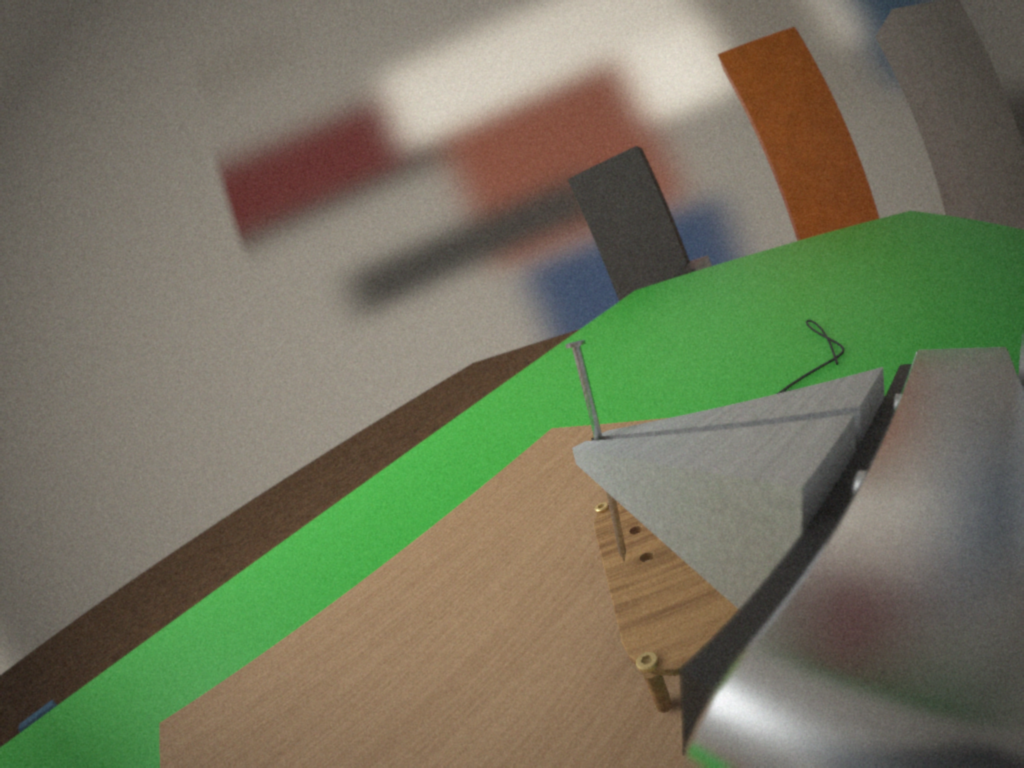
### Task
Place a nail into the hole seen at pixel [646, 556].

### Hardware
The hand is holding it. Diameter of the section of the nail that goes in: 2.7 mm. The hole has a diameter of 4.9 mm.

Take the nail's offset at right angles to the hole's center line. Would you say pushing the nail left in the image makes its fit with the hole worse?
Yes

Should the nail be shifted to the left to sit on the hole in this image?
No

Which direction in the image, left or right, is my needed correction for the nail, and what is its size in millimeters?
Right, 7.8 mm

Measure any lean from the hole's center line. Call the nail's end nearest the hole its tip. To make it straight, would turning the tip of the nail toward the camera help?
No

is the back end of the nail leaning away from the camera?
yes

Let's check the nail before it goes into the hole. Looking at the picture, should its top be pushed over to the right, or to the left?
Left

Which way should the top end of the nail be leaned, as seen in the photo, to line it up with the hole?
Left
